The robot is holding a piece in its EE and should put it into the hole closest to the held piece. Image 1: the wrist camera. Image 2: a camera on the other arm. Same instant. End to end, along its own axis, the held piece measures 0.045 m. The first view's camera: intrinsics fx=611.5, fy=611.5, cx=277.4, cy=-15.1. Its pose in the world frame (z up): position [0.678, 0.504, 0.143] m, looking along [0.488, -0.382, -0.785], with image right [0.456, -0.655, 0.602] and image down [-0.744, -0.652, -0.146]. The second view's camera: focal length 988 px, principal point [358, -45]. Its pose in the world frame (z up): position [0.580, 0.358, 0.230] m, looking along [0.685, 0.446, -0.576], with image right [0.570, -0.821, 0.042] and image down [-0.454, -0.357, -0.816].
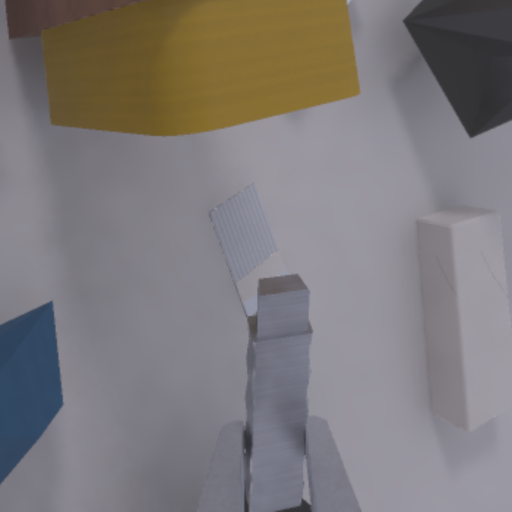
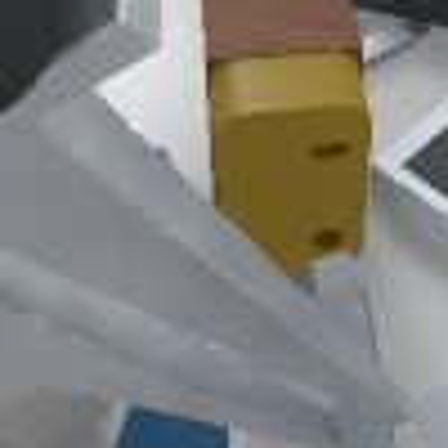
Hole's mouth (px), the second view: [329, 151]
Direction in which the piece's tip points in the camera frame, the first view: [0.03, -0.97, -0.23]
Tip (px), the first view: [281, 284]
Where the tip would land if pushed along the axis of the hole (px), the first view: [257, 104]
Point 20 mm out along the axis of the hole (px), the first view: [292, 220]

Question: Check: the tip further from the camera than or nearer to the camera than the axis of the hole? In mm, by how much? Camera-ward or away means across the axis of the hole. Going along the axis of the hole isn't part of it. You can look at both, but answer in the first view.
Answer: Nearer, 1 mm

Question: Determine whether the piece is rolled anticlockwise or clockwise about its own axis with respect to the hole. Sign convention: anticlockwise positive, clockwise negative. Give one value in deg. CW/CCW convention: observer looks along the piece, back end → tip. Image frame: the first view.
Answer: 25
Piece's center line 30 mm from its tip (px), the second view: [362, 408]

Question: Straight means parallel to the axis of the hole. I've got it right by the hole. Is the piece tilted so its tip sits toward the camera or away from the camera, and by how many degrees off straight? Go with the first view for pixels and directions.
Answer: Tip toward the camera, 18°

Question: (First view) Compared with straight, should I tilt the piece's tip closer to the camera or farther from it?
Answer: Farther from the camera.
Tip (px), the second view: [333, 257]
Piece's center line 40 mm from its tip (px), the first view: [273, 476]

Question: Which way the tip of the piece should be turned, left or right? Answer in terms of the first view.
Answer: It should be turned to the left.
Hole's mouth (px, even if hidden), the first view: [276, 101]
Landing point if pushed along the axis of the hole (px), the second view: [314, 155]
